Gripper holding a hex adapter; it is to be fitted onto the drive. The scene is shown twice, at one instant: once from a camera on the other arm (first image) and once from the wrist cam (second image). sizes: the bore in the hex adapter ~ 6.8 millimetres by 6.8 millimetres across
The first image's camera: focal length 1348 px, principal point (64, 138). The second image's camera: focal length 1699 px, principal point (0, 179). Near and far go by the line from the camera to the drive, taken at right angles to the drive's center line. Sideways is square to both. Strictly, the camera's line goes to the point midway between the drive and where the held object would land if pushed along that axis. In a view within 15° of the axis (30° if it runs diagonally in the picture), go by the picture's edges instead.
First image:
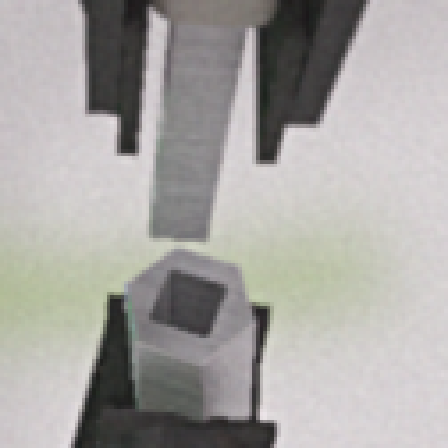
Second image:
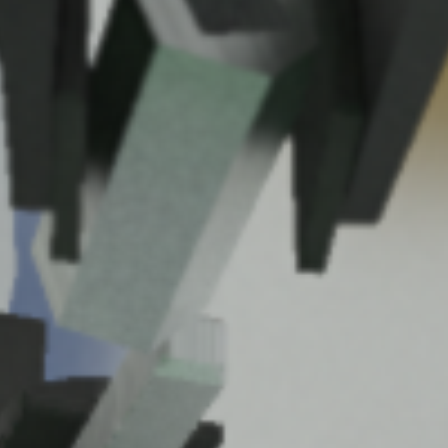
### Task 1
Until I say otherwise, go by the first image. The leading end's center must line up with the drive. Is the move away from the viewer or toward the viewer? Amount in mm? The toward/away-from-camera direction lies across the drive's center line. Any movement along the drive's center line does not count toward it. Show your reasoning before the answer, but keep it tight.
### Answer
The first image: leading end at (188, 302), drive at (178, 220)
The second image: leading end at (118, 280), drive at (193, 339)
Let g be the gap along the axis, d the offset away from the first image's camera, and s the offset to the right in the first image
s ≈ 2.4 mm
In the first image it looks 8.4 mm out along the axis: 0.5 g - 0.87 d + 0.01 s = 8.4
In the second image it looks 0.8 mm out along the axis: 0.58 g + 0.45 d + 0.68 s = 0.8
Solving: g = 4.2 mm, d = -7.2 mm
So: 7.2 mm away
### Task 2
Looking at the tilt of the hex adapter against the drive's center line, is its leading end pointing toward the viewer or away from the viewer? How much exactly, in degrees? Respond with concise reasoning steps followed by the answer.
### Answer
Leading end at (188, 302)
20 mm back along its center line: (190, 384)
If it were straight, that would be at (175, 378)
The difference has a component of 4.4 px toward the viewer
At about 7.91 px/mm, that's 4.4 / 7.91 = 0.6 mm
Its back end leans asin(0.6 / 20) = 2° that way, so its leading end points away from the viewer
So: 2° away
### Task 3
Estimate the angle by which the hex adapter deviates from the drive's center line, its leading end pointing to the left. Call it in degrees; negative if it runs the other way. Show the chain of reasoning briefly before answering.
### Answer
Leading end at (188, 302)
20 mm back along its center line: (190, 384)
If it were straight, that would be at (175, 378)
The difference has a component of 16.0 px to the right
At about 8.56 px/mm, that's 16.0 / 8.56 = 1.9 mm
Its back end leans asin(1.9 / 20) = 5° that way, so its leading end points to the left
So: 5
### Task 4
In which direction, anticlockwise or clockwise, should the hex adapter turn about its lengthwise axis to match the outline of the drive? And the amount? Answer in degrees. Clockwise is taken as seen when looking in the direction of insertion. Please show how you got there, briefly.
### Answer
Across its leading end, its midline runs from (128, 283) to (251, 322)
Matched to the drive, that would run from (123, 301) to (254, 304)
So it's rolled about 18° anticlockwise
So: 18° clockwise
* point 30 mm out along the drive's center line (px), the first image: (161, 339)
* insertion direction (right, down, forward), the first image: [0.00, -0.55, -0.84]
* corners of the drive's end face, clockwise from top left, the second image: (162, 306), (223, 317), (224, 372), (161, 362)
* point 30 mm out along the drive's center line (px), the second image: (330, 121)
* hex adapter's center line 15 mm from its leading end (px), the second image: (166, 157)
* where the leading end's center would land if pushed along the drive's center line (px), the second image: (104, 307)
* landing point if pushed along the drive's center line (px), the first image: (191, 284)
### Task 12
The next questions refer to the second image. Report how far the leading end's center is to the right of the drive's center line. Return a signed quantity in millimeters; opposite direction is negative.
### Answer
-7.5
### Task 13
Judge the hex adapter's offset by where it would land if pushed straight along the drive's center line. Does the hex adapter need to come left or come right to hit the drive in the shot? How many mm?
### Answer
Right, 7.5 mm
